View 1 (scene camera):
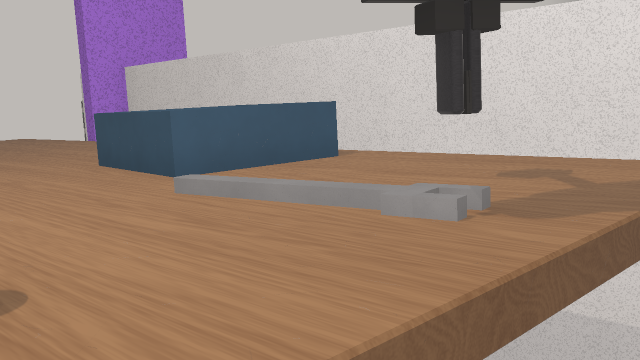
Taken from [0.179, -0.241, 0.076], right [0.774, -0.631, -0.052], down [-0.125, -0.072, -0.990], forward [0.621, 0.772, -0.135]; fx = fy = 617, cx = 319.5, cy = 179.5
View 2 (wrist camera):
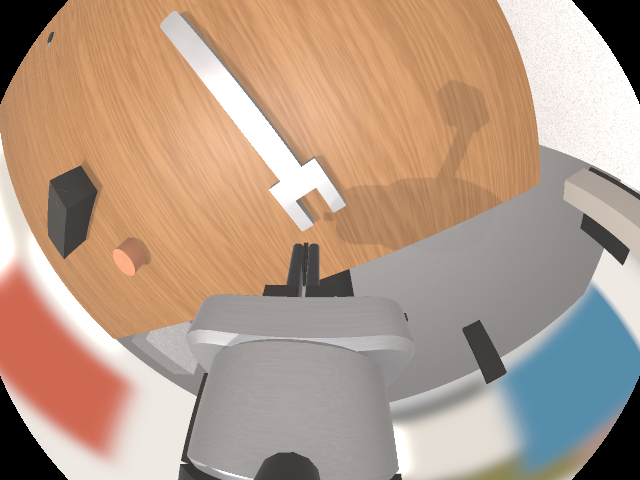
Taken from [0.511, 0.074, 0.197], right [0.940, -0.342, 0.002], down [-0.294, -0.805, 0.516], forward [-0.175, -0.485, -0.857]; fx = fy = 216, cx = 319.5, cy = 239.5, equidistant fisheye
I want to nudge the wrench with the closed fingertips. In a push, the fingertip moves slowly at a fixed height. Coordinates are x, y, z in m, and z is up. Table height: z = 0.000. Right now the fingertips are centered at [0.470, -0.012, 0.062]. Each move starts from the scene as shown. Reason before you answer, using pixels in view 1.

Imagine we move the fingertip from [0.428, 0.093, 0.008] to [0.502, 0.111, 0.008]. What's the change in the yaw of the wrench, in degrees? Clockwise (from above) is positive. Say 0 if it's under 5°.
Center of mass: [315, 192]
Path: [298, 198] to [359, 182]
Looking along the push, its line passes 0.009 m right of the center of mass.
Pushing on the right turns it counterclockwise.
Answer: -24

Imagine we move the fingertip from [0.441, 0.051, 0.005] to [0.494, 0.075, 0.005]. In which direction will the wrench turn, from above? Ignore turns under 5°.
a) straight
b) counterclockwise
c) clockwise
Center of mass: [315, 192]
Path: [353, 206] to [385, 192]
Looking along the push, its line passes 0.047 m right of the center of mass.
Pushing on the right turns it counterclockwise.
Answer: b

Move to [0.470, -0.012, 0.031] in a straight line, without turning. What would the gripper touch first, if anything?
Path of the gripper's tip: [459, 113] to [460, 167]
Height above the table: 0.062 m to 0.031 m
Nothing is in the way.
Answer: Nothing
